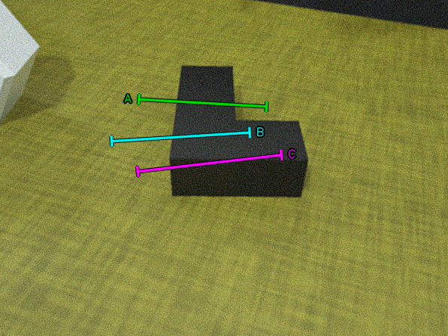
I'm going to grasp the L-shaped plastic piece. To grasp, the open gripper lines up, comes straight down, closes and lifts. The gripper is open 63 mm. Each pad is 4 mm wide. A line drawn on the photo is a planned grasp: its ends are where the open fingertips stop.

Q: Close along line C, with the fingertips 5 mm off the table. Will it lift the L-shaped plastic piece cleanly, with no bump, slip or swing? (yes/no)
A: no
